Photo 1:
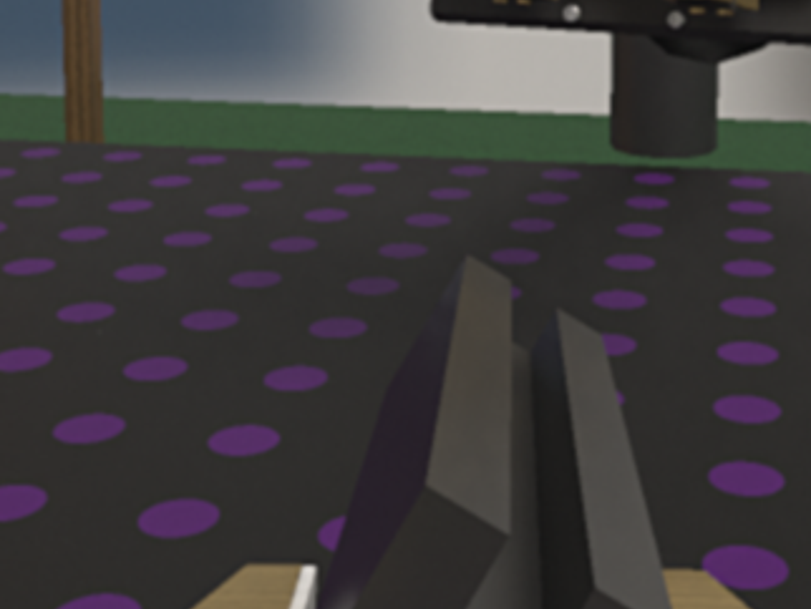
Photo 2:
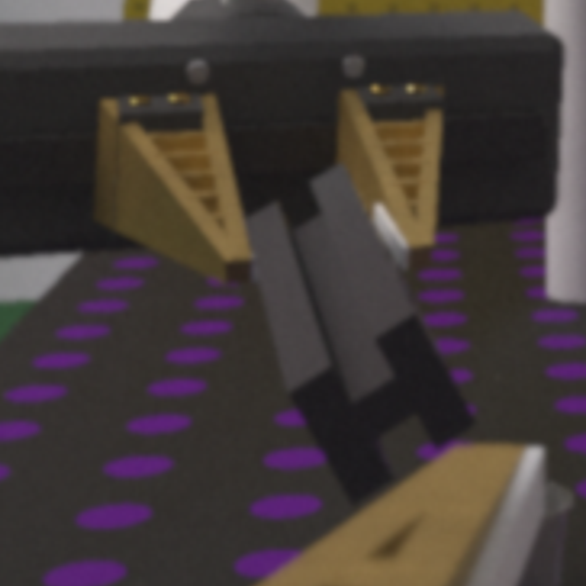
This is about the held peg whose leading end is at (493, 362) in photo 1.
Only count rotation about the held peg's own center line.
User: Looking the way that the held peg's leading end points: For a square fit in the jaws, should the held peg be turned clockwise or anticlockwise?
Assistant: Anticlockwise

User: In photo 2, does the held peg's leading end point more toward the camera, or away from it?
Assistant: Toward

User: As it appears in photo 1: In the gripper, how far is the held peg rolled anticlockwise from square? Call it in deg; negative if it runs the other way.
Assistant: -30
